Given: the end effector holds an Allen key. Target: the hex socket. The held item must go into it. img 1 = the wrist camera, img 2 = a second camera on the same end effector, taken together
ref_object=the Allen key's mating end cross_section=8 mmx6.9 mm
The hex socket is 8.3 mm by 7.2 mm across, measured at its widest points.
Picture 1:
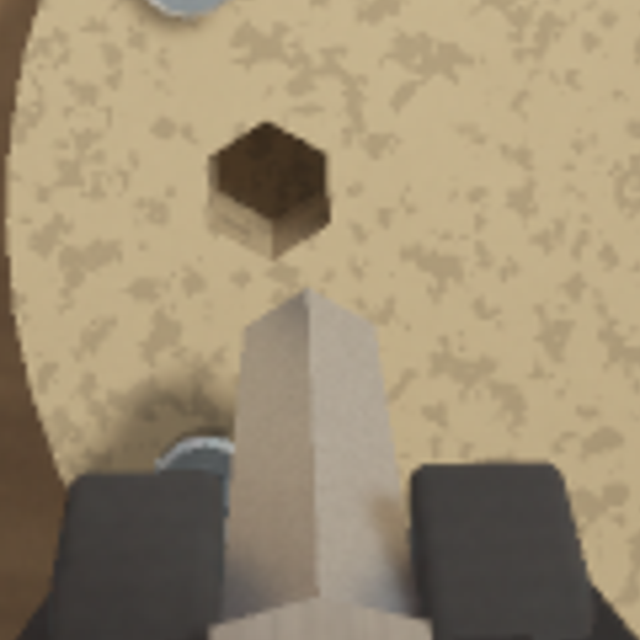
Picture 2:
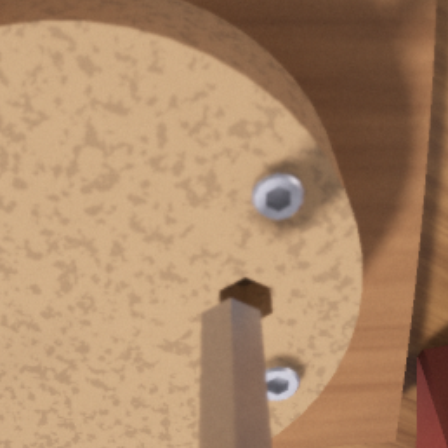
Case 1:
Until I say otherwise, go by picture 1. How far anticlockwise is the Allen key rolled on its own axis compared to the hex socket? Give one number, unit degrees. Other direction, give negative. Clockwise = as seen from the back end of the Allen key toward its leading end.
0

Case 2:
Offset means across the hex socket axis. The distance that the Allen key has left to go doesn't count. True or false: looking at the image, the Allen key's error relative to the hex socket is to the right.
True

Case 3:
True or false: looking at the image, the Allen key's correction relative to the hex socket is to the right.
False

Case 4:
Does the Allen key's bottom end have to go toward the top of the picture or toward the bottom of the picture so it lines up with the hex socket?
Up

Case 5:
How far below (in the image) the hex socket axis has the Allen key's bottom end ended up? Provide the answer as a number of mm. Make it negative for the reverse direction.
+6.0
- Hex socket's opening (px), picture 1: (268, 190)
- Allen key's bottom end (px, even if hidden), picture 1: (310, 362)
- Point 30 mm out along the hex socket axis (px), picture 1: (261, 353)
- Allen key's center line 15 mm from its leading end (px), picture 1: (314, 474)
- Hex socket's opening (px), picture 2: (246, 302)
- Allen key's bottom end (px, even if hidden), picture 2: (231, 322)
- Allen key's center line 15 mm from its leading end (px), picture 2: (234, 410)
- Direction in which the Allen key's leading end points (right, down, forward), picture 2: [0.01, -0.38, 0.93]
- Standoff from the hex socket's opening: 12.4 mm
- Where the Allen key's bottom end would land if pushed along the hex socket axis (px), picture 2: (229, 265)
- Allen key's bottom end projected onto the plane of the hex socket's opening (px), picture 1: (307, 293)

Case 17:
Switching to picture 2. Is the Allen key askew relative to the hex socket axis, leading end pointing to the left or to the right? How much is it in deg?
0°
